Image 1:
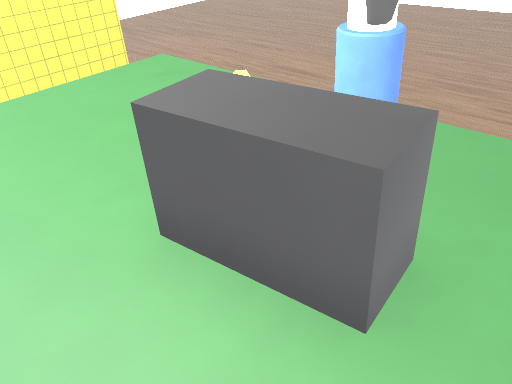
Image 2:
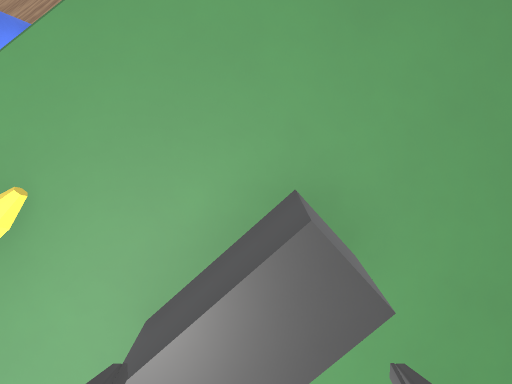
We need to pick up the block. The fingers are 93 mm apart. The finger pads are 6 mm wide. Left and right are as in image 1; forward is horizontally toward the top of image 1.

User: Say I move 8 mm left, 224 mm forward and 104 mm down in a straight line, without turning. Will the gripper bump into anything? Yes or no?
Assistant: No
